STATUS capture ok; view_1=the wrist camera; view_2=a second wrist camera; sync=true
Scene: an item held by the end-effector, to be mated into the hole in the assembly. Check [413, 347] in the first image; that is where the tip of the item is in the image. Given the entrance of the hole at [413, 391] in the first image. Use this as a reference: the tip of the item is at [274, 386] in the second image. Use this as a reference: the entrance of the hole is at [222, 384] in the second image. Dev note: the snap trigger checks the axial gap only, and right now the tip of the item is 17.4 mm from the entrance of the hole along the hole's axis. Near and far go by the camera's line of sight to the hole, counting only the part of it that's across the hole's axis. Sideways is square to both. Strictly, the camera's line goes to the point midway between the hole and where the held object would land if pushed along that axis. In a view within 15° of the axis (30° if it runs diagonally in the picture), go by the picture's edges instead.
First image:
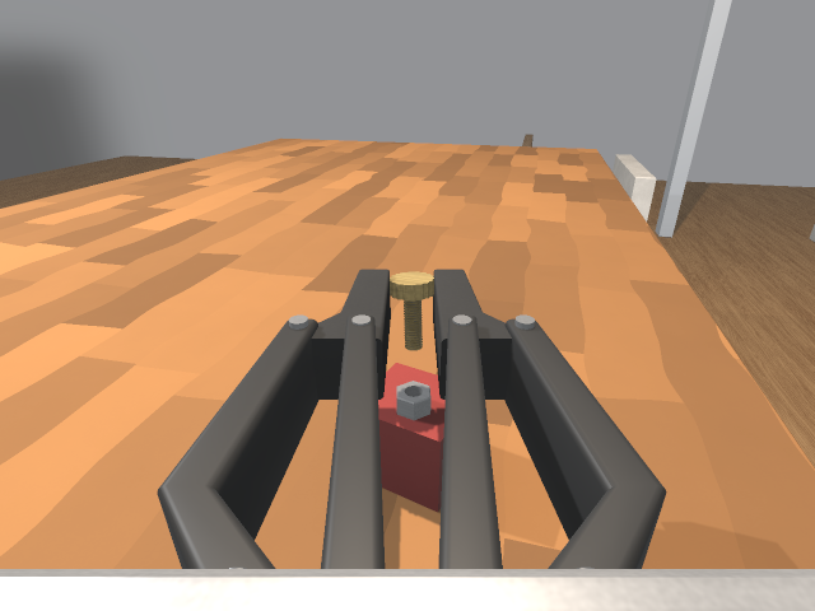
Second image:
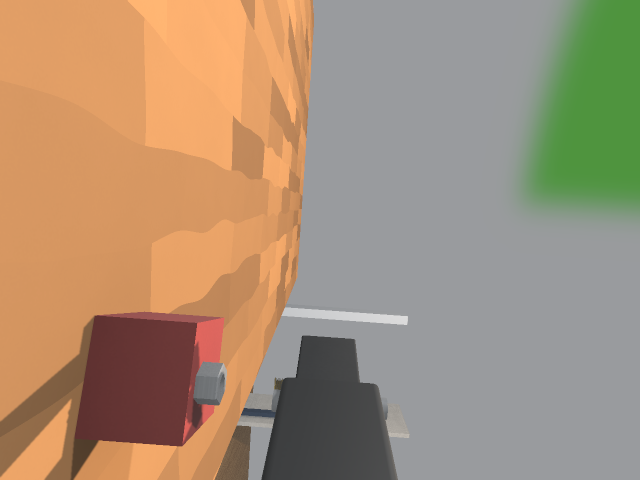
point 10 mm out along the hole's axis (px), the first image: [413, 367]
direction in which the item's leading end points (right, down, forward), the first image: [0.03, 0.94, 0.35]
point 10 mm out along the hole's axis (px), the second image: [252, 386]
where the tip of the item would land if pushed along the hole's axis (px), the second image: [222, 382]
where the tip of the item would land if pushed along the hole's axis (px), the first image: [413, 390]
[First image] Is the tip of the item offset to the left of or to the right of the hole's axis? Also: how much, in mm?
right, 0.1 mm
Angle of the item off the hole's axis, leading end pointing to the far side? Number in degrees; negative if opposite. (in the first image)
-5.6
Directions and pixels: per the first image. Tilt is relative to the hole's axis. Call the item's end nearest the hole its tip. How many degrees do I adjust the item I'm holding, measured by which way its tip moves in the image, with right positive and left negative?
-1.6°
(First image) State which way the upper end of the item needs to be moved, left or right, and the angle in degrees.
Right, 1.6 degrees
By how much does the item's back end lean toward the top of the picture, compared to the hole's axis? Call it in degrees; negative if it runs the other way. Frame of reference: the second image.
4.9
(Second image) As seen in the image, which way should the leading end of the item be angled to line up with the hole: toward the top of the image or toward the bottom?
top
